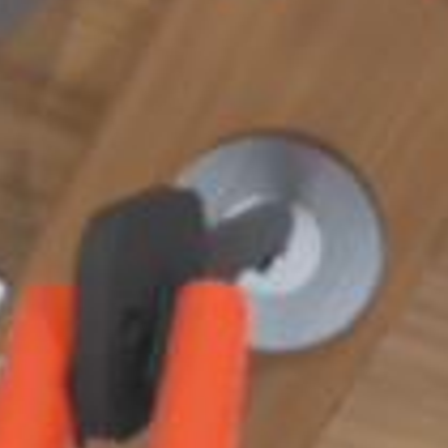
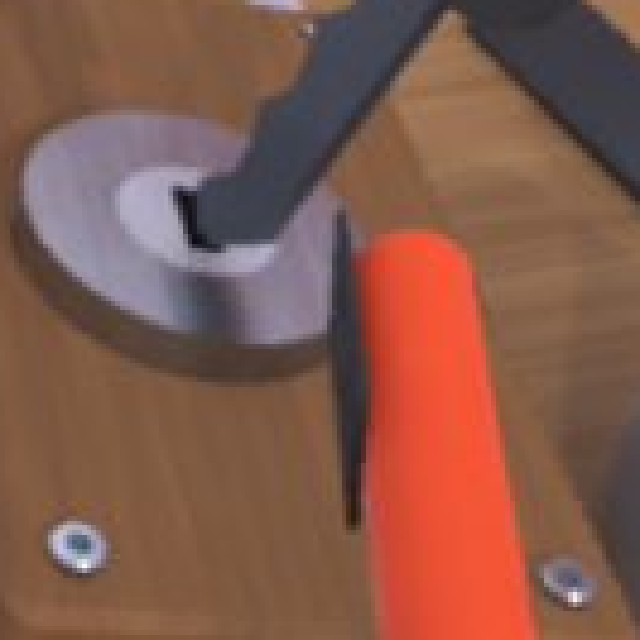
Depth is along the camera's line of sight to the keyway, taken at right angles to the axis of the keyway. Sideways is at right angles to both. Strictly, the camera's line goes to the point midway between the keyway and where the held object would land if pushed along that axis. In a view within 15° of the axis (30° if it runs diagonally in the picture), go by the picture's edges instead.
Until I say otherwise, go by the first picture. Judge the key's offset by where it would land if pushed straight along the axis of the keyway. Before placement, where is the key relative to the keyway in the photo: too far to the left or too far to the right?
It's too far to the right.
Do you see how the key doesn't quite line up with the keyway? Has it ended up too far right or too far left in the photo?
It's ended up too far right.
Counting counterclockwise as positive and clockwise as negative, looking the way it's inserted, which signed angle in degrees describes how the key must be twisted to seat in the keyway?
-30°
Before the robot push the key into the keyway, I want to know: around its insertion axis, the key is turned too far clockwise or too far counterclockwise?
Too far counterclockwise
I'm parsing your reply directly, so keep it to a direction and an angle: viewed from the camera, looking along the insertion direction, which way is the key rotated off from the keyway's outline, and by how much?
counterclockwise 30°
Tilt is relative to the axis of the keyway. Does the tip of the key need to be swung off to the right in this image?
No.
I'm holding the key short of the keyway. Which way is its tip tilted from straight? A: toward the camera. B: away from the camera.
B
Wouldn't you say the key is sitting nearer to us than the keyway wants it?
Yes
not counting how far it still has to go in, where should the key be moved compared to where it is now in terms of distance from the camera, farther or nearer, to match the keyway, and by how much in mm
farther, 4 mm
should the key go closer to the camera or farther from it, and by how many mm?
farther from the camera, 4 mm
